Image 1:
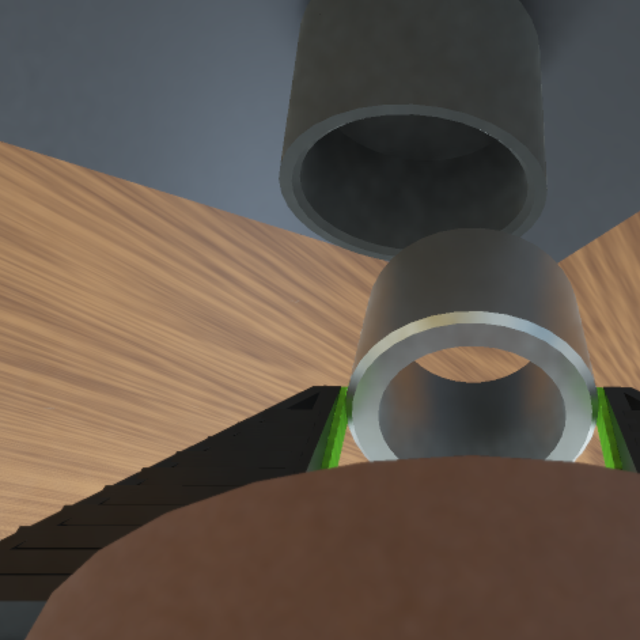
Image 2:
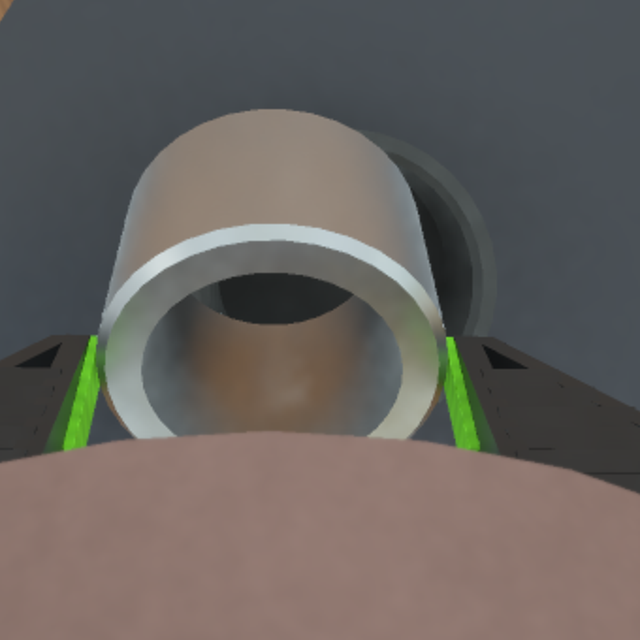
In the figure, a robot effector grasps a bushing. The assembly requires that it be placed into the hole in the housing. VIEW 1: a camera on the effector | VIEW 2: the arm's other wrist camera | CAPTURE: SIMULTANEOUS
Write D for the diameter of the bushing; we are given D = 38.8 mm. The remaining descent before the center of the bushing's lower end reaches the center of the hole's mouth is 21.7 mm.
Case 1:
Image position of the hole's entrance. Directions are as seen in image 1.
(415, 198)
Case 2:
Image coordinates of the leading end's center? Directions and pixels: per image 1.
(472, 322)
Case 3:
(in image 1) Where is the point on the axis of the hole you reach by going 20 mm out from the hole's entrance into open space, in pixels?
(411, 294)
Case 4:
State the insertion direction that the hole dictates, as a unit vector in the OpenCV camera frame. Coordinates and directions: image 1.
[0.00, -0.92, 0.40]
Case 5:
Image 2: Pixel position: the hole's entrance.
(341, 285)
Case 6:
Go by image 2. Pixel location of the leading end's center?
(272, 241)
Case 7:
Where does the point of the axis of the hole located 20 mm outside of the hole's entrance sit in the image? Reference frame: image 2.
(351, 301)
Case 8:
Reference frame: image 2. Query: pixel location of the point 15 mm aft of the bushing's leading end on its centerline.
(272, 312)
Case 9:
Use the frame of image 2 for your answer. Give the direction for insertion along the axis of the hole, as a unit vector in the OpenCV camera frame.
[-0.01, -0.08, 1.00]
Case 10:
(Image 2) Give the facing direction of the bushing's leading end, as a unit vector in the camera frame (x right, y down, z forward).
[-0.01, -0.58, 0.81]
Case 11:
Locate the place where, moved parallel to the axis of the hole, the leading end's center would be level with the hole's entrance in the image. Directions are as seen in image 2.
(273, 233)
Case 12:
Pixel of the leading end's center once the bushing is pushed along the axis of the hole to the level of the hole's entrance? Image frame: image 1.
(472, 222)
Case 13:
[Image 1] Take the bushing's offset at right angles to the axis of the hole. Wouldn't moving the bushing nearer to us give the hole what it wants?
Yes
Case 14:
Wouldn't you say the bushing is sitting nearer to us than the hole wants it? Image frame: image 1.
No
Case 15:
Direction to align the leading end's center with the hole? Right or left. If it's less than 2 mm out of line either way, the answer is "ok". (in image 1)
Left
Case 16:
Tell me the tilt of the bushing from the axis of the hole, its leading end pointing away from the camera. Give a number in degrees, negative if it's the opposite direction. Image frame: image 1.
31
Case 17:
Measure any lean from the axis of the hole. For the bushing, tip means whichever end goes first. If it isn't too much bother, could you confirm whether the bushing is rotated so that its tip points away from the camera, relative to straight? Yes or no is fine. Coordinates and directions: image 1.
Yes
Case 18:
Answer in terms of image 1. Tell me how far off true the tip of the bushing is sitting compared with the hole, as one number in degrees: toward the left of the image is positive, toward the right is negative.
-2°
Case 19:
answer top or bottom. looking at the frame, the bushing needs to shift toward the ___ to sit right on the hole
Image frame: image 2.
bottom
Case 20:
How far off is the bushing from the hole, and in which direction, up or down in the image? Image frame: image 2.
8.2 mm up
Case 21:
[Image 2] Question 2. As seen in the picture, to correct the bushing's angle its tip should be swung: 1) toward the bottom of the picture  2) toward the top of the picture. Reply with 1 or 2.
1
